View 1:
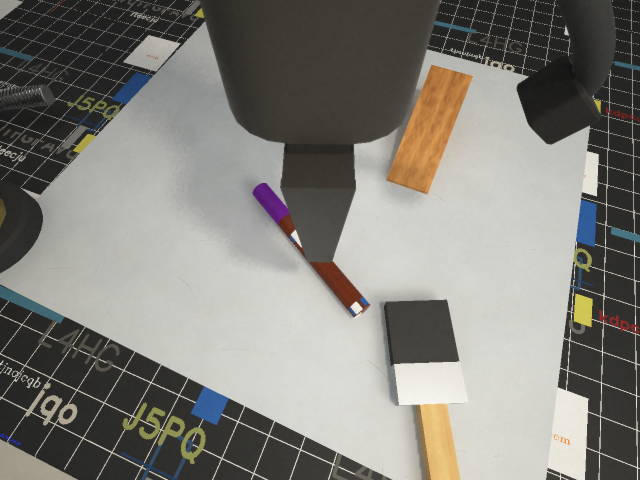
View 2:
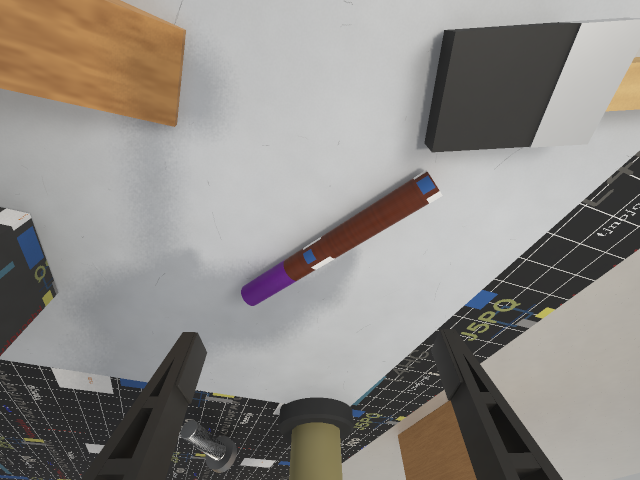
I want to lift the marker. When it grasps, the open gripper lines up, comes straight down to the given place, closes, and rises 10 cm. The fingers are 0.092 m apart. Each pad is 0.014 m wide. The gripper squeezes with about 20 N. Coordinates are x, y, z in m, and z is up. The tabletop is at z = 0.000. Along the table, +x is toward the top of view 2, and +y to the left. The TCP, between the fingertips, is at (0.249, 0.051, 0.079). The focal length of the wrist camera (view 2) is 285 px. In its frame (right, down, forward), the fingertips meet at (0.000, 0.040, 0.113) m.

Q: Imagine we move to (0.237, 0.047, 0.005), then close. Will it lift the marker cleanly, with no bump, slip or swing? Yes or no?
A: Yes

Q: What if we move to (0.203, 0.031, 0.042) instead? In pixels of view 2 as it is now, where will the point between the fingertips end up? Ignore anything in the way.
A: (352, 327)
